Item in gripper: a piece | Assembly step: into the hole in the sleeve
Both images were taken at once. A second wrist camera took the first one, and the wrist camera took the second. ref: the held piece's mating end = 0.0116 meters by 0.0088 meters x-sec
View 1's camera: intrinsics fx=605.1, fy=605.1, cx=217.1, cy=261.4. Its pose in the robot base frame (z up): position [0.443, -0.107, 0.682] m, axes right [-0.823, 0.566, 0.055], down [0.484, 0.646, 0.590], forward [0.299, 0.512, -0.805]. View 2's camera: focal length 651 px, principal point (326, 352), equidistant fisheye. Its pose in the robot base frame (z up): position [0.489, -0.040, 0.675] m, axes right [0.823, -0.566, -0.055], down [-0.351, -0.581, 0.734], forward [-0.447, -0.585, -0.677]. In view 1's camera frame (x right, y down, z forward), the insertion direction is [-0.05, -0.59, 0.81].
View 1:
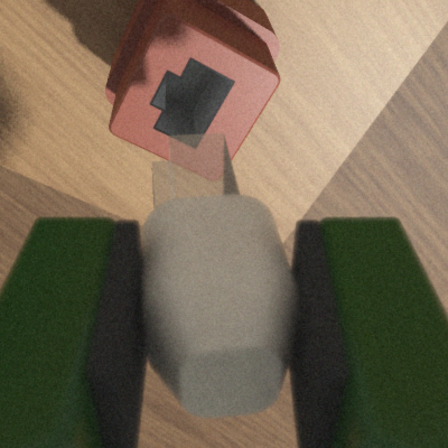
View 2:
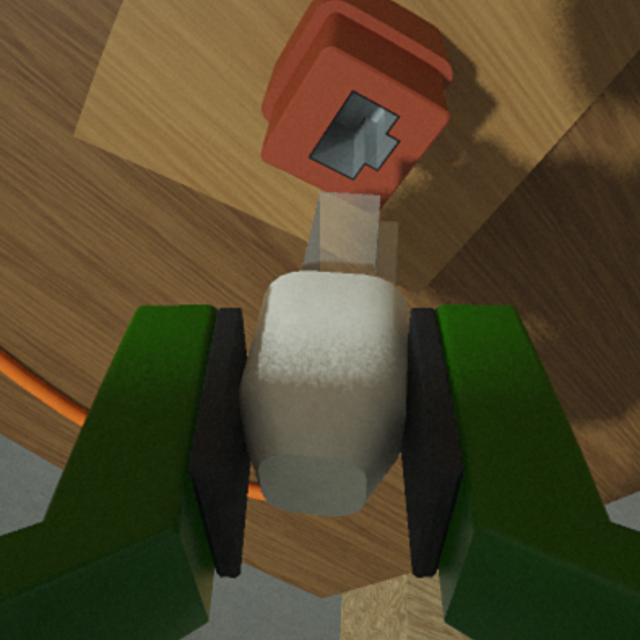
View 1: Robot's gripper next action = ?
Tilt the piece's tail end 3.0° left and 2.2° closer to the camera, pivoting on its tip. Turn it 29.5° clockwise, as seen from its tail end. Then slide it straight in.
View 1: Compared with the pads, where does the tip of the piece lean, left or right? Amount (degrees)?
6.2° left
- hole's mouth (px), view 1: (193, 105)
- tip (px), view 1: (197, 175)
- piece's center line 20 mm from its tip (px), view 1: (213, 278)
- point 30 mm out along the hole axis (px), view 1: (199, 204)
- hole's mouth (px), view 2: (353, 136)
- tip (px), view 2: (348, 235)
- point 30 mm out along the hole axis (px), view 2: (346, 272)
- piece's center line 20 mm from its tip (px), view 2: (330, 361)
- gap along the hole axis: 23.4 mm
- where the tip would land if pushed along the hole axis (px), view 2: (353, 137)
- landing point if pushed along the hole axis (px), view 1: (193, 104)
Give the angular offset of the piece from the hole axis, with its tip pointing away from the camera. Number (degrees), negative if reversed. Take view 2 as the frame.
2.1
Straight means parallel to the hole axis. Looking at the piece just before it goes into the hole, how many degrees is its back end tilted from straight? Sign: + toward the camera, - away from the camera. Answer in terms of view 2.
+2.1°
